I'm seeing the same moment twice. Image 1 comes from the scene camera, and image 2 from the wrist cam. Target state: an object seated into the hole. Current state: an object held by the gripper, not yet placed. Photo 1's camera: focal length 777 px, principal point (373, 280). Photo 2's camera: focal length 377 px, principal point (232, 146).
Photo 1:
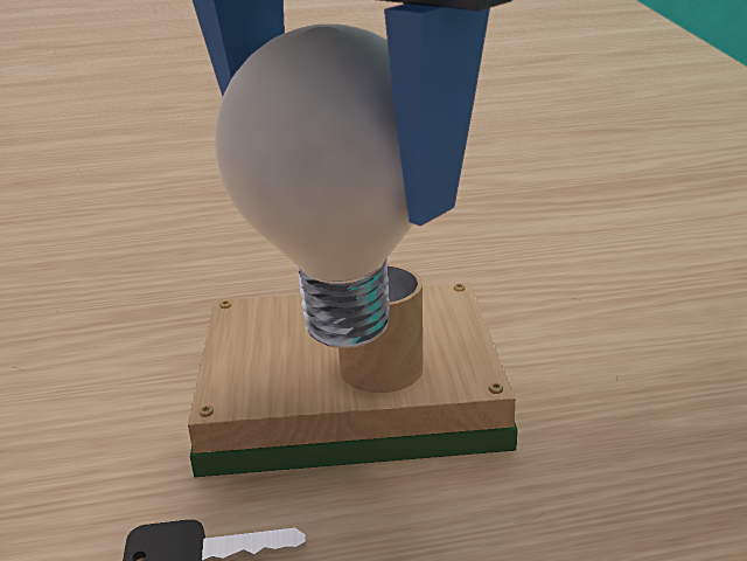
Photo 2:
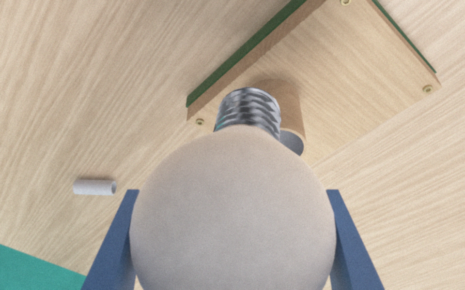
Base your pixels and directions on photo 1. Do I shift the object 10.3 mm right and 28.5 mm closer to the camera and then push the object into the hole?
No. That move goes the wrong way. Swing the object's rear end 10 degrees farther from the camera, pivoting on its leading end. Move the object 10.3 mm right and 28.5 mm farther from the camera. Then guide it straight in.
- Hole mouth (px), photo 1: (378, 283)
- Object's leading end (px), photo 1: (347, 321)
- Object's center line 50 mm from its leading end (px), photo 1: (334, 178)
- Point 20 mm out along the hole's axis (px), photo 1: (375, 229)
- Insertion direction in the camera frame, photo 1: [0.04, 0.88, 0.47]
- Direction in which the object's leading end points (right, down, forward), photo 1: [0.05, 0.78, 0.62]
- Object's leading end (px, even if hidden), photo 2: (249, 111)
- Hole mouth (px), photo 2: (275, 149)
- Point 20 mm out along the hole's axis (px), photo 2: (278, 184)
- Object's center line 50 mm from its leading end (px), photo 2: (236, 205)
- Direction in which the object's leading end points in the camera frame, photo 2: [0.12, -0.65, 0.75]
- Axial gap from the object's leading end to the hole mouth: 3.2 mm
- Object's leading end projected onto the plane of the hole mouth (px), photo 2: (249, 106)
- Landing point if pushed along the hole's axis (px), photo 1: (348, 330)
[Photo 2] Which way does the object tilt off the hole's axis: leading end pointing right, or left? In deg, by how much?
Right, 6 degrees
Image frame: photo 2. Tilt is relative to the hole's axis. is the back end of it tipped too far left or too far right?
left
